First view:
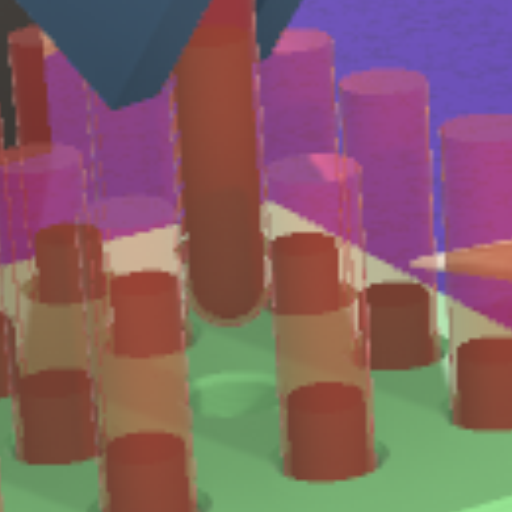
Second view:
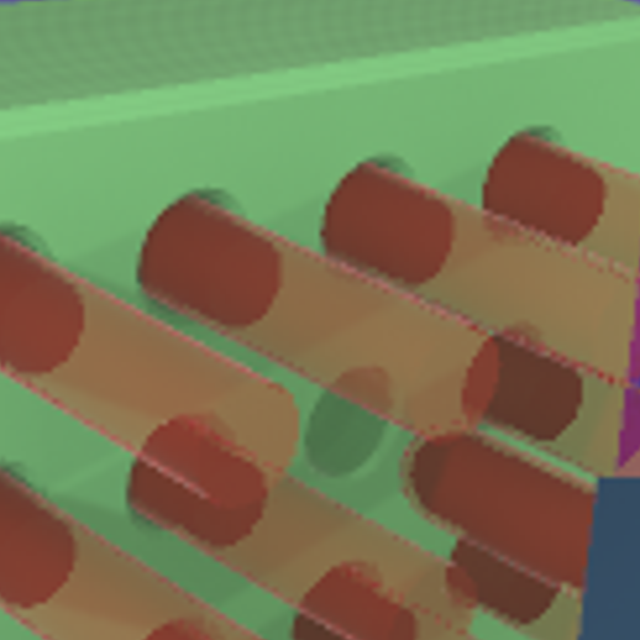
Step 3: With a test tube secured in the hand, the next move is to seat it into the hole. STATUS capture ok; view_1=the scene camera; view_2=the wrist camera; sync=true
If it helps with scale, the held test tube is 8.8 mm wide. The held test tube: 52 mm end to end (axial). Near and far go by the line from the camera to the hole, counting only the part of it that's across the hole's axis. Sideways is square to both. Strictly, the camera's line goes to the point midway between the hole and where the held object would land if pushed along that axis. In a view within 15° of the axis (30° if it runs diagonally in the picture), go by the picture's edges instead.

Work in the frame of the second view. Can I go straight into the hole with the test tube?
Yes. It's lined up and straight, so guide it straight in.
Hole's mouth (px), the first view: (234, 393)
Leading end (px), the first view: (230, 323)
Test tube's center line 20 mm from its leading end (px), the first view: (217, 131)
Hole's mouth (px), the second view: (354, 426)
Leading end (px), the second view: (416, 457)
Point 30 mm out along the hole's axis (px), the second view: (617, 558)
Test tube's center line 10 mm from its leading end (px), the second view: (502, 500)
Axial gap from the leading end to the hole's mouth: 7.5 mm
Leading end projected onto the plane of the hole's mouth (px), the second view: (355, 425)
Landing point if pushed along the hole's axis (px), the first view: (235, 393)
